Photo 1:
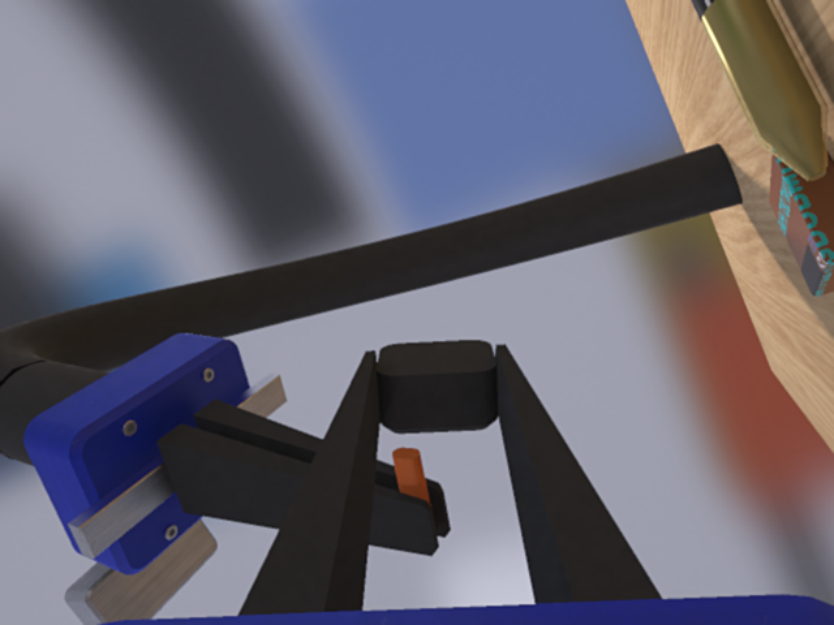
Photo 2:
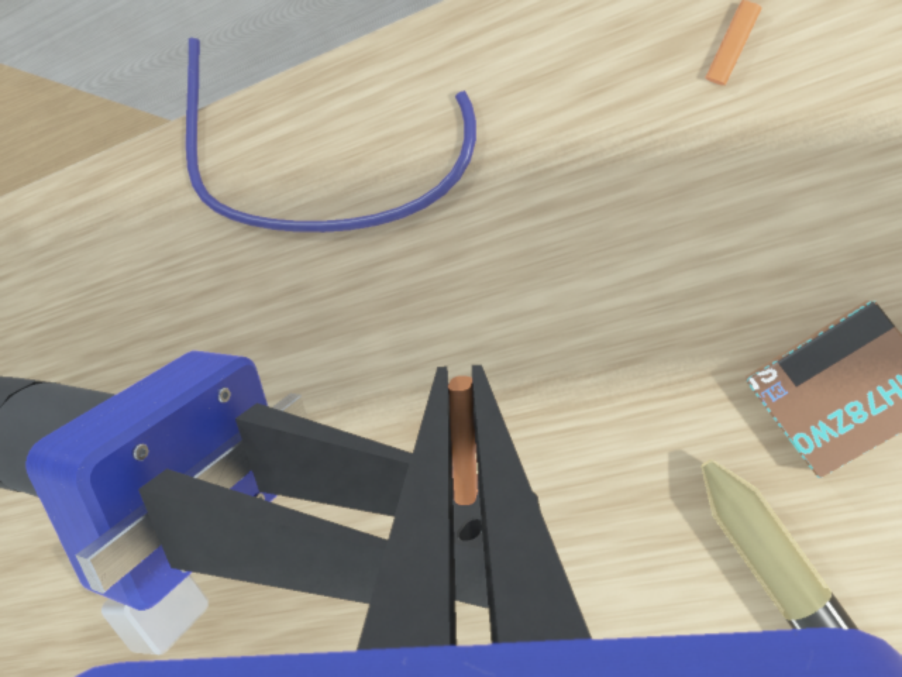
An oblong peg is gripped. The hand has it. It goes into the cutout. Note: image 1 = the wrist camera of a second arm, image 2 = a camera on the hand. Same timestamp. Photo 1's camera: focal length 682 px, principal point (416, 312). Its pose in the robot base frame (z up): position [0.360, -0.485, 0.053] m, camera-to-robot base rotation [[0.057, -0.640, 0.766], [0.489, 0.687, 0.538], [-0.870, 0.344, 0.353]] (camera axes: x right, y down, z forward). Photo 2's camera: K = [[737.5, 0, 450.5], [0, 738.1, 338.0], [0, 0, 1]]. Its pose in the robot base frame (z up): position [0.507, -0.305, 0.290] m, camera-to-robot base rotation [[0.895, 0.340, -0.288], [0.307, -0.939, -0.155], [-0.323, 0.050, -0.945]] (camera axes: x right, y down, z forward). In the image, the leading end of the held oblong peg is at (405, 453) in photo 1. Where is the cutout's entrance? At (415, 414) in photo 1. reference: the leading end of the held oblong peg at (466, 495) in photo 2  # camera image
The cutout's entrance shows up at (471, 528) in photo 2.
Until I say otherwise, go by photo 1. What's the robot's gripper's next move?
Swing the oblong peg's back end 6° to the left and 7° nearer to the camera, pivoting on its tip. Twist it 20° clockwise, as seen from its back end. Shift the oblong peg 3.1 mm to the right and 3.5 mm nearer to the camera. Then slide it straight in.
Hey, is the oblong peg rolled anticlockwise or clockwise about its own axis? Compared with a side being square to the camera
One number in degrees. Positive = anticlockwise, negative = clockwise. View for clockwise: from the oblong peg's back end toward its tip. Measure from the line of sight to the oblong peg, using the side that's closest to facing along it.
27
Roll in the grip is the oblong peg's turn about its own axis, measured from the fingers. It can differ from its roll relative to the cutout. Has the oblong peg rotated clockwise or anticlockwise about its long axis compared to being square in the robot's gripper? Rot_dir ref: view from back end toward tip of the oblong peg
Clockwise
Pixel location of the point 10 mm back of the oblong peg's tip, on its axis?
(412, 483)
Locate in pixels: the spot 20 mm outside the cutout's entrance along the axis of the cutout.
(419, 484)
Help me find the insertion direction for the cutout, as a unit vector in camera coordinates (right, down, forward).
[-0.06, -0.96, -0.29]
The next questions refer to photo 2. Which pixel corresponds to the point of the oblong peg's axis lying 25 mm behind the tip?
(461, 396)
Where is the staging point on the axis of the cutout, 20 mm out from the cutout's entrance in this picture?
(453, 458)
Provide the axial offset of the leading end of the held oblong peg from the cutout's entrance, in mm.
12.6 mm
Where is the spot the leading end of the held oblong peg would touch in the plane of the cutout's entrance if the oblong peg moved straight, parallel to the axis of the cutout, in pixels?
(477, 539)
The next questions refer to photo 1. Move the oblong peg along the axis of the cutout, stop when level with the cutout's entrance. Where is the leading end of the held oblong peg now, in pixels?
(403, 409)
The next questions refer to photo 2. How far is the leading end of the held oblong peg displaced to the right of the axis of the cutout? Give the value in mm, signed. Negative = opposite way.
0.7
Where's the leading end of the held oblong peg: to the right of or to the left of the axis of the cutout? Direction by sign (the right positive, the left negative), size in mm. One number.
0.7
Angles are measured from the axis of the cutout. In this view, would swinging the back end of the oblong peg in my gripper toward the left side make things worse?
No
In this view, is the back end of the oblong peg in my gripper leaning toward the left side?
No
